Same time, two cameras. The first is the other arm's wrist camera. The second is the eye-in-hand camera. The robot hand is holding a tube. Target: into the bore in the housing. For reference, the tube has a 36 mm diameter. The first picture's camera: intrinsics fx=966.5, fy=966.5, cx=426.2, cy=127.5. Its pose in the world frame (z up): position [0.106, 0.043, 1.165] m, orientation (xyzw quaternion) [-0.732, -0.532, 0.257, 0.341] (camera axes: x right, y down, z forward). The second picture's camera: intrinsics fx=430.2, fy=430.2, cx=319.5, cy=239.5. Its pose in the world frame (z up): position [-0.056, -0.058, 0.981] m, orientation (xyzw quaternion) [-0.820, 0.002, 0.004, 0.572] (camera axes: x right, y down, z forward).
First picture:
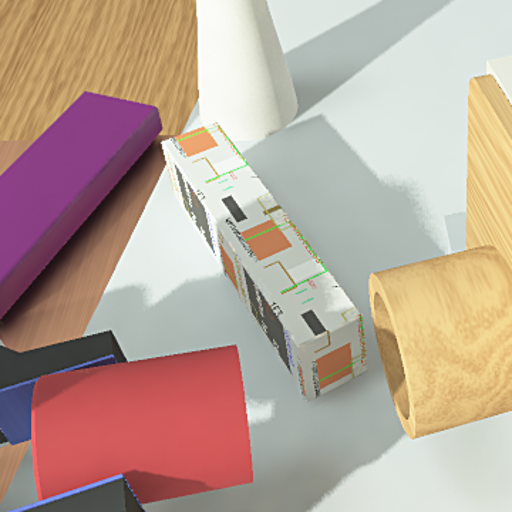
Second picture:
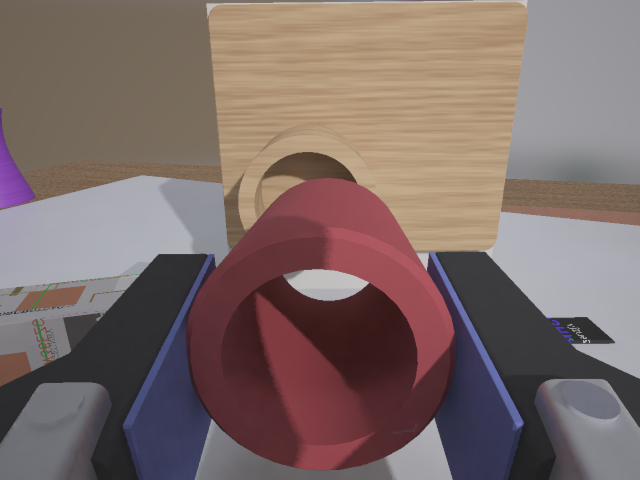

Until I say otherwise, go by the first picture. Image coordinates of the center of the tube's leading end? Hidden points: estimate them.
(244, 412)
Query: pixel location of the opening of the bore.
(391, 355)
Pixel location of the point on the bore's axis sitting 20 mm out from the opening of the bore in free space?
(321, 373)
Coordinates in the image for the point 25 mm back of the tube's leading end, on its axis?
(147, 429)
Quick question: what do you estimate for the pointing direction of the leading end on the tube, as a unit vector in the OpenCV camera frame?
[0.96, -0.11, 0.25]
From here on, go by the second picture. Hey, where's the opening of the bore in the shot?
(308, 206)
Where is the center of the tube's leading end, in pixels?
(328, 251)
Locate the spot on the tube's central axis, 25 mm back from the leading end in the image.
(324, 289)
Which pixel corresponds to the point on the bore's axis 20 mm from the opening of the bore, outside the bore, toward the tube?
(306, 224)
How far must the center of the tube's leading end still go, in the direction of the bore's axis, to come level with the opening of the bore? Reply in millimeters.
43 mm
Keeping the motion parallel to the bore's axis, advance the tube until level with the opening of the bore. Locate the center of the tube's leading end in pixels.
(325, 205)
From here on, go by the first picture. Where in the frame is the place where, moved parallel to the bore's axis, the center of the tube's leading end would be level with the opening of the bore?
(396, 371)
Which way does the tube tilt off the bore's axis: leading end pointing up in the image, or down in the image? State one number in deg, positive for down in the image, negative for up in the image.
5
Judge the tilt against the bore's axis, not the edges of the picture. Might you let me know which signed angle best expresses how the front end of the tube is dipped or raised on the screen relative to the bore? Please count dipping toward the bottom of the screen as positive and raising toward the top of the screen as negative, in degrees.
+5°
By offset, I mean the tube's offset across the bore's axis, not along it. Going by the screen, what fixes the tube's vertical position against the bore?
Bring it higher
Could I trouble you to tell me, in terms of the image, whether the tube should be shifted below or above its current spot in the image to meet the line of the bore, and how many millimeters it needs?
Above, 5 mm
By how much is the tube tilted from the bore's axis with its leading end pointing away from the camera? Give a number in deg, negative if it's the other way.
3
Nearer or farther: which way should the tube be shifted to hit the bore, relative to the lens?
Farther
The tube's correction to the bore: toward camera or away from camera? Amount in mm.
Away from camera, 4 mm.
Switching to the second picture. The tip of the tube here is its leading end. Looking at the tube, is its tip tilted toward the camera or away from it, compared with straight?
away
